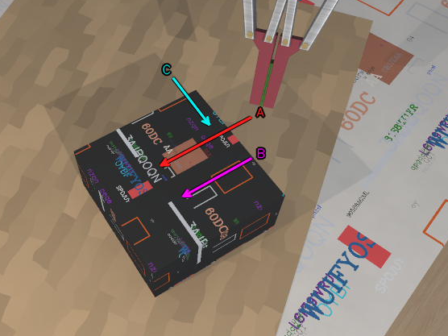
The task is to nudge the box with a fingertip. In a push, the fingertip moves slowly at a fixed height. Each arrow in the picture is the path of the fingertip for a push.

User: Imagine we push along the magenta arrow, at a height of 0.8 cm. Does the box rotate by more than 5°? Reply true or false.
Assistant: false

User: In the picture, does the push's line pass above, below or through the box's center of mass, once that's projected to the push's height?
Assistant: Through it

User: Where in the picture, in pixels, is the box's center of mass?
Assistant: (176, 189)

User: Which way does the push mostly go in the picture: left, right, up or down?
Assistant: left

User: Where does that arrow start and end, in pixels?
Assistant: From (250, 158) to (183, 196)
